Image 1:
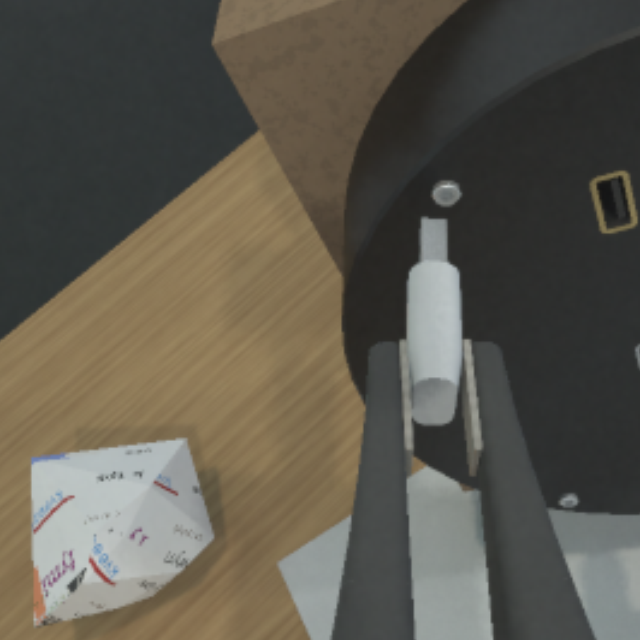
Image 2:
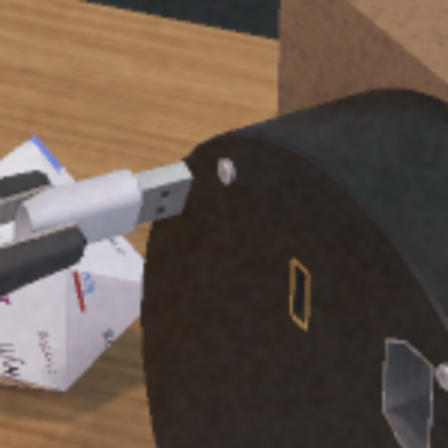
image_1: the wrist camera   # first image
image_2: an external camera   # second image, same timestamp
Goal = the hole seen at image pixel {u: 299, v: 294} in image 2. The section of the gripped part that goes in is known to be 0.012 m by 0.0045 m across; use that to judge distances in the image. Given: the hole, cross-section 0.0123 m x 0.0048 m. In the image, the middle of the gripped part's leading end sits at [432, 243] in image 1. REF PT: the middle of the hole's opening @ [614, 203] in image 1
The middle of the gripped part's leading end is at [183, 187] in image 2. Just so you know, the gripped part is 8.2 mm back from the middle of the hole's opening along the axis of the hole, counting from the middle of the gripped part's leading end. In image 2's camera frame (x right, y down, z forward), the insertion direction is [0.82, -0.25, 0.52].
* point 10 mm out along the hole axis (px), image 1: [624, 240]
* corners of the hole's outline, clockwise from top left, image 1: [595, 182], [622, 174], [632, 223], [606, 230]
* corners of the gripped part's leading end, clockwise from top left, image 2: [184, 160], [193, 177], [182, 213], [172, 197]
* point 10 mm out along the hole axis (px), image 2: [256, 308]
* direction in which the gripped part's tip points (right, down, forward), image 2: [0.83, -0.22, 0.51]
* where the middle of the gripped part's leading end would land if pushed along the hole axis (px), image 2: [218, 176]
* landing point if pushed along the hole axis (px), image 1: [430, 212]
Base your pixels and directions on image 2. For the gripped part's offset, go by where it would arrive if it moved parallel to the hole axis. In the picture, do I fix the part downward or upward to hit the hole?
Fix it downward in the picture.
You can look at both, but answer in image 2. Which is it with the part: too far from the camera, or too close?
Too far from the camera, 19 mm.
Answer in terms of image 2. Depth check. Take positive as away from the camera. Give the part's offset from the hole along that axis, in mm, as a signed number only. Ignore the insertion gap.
+19
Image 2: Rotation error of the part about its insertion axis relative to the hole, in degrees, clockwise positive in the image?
+21
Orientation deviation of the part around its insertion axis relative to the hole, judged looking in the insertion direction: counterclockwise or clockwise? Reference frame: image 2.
clockwise
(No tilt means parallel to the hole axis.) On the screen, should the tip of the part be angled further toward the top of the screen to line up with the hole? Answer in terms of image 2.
Yes
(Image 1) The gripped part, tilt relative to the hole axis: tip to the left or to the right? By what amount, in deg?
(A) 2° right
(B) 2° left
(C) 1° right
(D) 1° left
A
